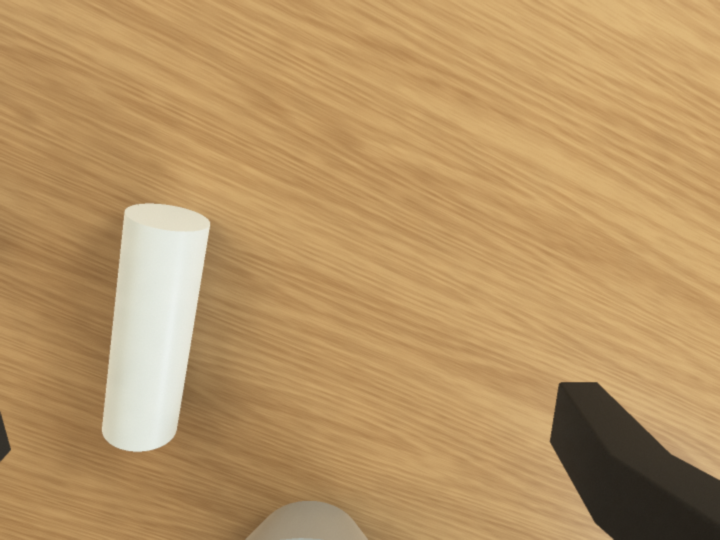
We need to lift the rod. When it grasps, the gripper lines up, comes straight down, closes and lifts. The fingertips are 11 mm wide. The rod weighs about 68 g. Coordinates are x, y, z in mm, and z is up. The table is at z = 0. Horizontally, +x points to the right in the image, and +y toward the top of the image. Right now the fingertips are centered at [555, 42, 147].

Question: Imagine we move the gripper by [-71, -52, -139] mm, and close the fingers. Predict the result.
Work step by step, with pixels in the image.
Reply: Open fingertips: [60, 325] and [257, 323]
Their height above the table: 8 mm
Way in: clear.
The fingers overlap it by 23 mm from their tips.
Width at the pads: 34 mm
Once gripped, the pads press on it about 15° from head-on.
Weight: about 68 g
Center of mass: [153, 330], 1 mm horizontally from the middle of where it's gripped
The pads can hold that.
Answer: It's held firmly, and lifts cleanly.

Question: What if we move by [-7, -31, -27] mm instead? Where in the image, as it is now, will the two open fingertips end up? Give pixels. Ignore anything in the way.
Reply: [78, 462] and [460, 457]
